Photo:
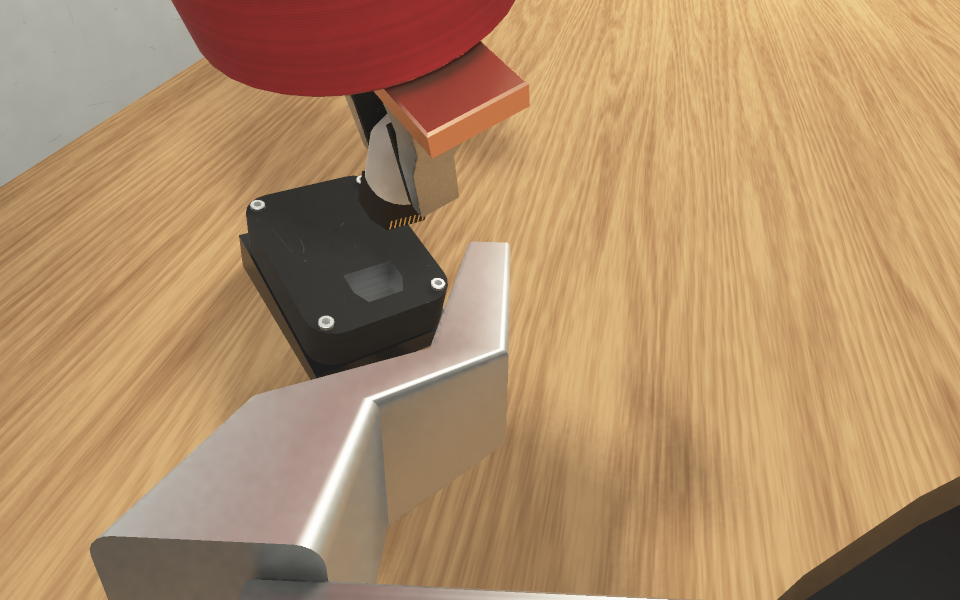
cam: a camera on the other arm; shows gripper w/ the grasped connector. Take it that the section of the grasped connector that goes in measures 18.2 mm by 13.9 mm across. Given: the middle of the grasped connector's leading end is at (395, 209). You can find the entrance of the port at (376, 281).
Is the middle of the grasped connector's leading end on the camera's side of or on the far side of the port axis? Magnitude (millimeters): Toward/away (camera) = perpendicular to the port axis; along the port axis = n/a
Camera's side, 4 mm

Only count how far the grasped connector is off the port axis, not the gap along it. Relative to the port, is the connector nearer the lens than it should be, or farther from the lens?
Nearer

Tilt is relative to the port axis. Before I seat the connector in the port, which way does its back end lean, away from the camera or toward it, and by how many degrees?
Toward the camera, by 3 degrees.

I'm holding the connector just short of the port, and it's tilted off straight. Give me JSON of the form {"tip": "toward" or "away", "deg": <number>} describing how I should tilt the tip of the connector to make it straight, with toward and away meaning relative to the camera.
{"tip": "toward", "deg": 3}

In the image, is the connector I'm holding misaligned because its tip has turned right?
No

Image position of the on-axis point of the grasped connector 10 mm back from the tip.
(400, 185)

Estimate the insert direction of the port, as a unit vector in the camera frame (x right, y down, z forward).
[-0.19, 0.64, 0.74]

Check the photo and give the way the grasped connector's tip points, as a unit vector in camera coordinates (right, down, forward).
[-0.25, 0.59, 0.77]

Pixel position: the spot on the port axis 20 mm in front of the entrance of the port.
(381, 241)

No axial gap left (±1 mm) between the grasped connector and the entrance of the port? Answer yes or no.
No

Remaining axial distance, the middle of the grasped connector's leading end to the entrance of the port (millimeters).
38 mm

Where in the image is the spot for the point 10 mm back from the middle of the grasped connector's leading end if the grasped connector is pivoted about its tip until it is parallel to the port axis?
(398, 184)

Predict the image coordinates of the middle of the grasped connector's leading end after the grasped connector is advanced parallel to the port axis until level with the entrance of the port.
(385, 290)

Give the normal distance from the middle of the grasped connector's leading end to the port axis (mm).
5 mm
